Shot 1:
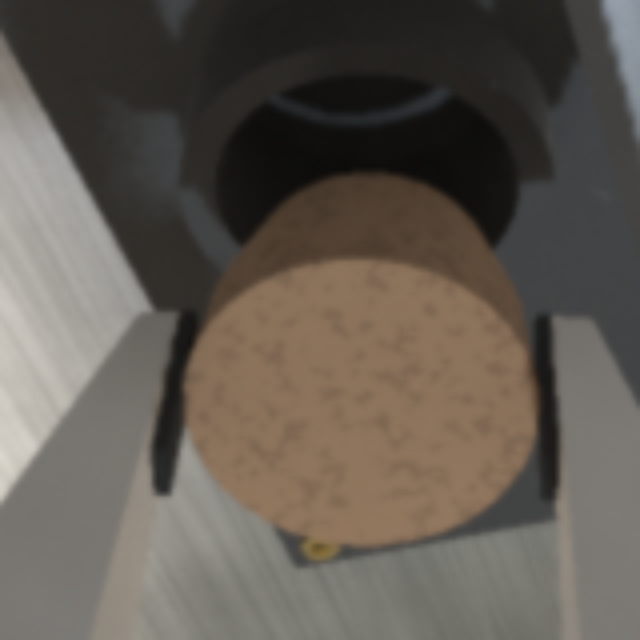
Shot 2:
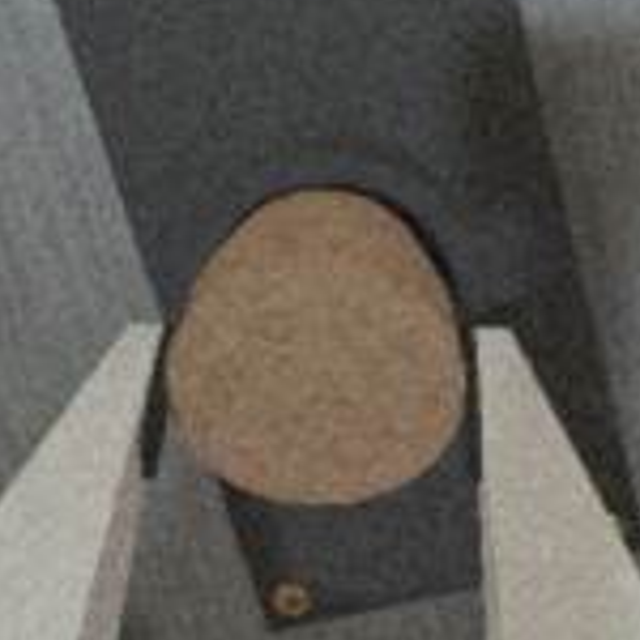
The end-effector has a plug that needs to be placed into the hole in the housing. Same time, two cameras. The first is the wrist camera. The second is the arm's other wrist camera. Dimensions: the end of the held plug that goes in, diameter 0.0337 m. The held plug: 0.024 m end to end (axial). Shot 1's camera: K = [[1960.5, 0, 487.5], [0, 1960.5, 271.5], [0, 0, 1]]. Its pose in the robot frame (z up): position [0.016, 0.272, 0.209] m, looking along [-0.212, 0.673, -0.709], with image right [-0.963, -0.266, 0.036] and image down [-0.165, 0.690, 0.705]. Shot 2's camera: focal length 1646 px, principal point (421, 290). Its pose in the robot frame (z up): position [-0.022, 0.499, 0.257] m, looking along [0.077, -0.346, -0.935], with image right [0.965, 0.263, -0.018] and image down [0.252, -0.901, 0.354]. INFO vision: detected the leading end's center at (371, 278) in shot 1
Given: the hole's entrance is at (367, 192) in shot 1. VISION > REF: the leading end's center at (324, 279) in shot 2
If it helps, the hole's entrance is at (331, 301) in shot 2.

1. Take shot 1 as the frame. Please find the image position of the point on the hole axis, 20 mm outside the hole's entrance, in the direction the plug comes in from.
(366, 321)
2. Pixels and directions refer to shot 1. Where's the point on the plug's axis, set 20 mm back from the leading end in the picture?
(363, 384)
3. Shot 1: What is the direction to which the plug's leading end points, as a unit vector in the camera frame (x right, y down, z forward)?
[-0.01, -0.54, 0.84]
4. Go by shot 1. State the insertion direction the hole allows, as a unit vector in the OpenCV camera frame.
[-0.04, -0.70, 0.71]
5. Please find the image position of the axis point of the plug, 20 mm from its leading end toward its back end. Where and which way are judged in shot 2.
(317, 368)
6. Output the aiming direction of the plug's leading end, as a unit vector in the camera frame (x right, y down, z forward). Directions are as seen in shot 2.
[-0.01, -0.54, 0.84]
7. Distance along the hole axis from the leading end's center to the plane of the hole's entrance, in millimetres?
7.7 mm
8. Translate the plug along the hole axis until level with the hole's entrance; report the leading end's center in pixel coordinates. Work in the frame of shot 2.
(328, 260)
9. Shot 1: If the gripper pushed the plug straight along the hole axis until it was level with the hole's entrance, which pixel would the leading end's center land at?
(372, 230)
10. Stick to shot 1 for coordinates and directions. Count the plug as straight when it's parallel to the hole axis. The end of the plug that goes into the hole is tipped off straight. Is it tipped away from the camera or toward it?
away
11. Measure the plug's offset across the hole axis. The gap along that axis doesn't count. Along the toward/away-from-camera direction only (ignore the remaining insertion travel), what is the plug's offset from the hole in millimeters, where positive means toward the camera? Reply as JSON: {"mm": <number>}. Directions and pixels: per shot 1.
{"mm": -5.9}
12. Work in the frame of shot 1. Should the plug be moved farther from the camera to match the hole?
No
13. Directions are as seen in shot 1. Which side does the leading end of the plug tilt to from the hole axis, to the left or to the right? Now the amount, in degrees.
right, 2 deg
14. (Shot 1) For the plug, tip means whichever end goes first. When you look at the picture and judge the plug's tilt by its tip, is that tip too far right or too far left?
The tip is too far right.
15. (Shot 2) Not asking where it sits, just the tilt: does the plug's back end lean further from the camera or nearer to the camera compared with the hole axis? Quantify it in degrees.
further, 11 deg
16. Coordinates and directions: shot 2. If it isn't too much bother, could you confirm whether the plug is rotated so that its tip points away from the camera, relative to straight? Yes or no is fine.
No
